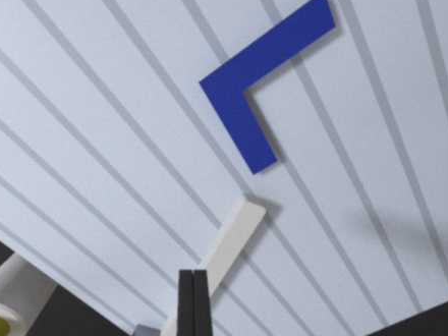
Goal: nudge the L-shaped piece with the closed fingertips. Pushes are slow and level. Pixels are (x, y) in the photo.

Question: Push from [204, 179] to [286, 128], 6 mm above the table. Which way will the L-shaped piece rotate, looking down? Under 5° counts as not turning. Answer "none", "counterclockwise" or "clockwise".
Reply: counterclockwise
